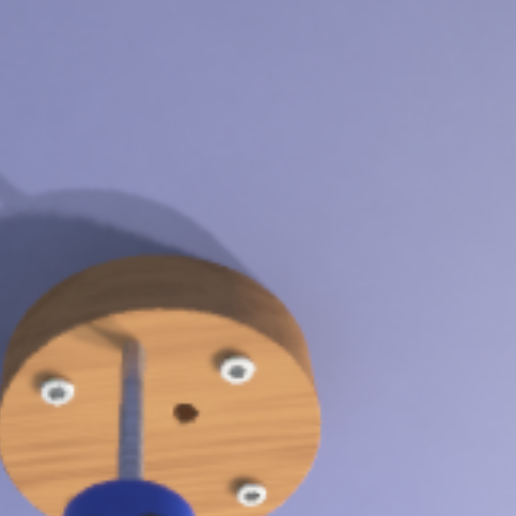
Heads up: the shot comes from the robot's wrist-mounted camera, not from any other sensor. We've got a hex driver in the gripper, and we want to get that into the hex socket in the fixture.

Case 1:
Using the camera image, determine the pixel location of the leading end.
(133, 348)

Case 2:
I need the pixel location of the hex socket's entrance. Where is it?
(184, 414)

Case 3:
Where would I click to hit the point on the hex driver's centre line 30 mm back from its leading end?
(130, 471)

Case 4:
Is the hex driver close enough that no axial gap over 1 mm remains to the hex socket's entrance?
yes

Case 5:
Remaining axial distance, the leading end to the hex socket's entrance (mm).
0.2 mm

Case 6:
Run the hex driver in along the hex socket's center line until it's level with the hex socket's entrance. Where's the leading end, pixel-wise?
(133, 347)

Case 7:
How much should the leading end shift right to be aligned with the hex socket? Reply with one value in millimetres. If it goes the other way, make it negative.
+8.5

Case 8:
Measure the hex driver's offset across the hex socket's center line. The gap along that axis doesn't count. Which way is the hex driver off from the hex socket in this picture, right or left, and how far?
Left, 8.5 mm

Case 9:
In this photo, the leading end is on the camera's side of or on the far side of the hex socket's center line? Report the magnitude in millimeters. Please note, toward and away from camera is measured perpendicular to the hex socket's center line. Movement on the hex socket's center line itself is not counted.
camera's side, 15.6 mm

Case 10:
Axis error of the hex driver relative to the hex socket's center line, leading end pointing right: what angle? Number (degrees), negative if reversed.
+1

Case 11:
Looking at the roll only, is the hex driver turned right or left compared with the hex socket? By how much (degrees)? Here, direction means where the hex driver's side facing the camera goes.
Unclear from this view: somewhere between 11° left and 34° right. I'd look again from closer, or from another side.

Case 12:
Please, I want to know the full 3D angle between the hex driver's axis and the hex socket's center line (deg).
1°
